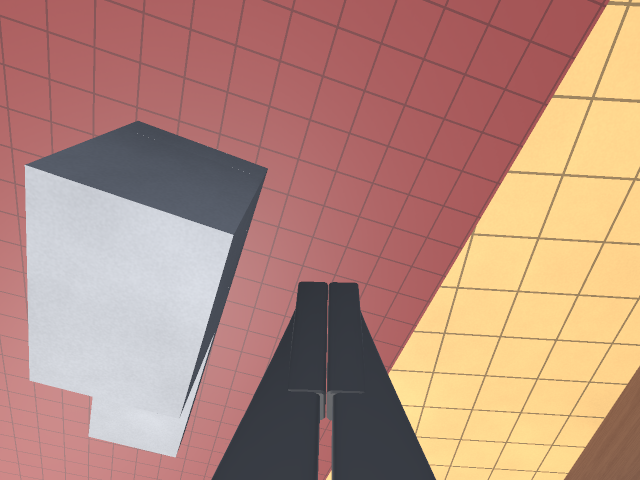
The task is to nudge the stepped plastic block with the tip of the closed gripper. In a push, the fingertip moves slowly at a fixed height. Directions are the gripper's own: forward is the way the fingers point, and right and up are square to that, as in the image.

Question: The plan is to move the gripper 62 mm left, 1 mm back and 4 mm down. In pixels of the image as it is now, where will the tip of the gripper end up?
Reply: (144, 302)

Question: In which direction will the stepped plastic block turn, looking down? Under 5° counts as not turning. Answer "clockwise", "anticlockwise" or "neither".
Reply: anticlockwise

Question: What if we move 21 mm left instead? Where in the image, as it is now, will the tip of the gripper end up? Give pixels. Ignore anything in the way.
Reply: (263, 294)

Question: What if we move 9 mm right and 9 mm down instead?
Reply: (354, 314)

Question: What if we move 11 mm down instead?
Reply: (327, 319)

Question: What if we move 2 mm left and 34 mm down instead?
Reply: (321, 358)

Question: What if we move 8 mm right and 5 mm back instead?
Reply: (353, 308)
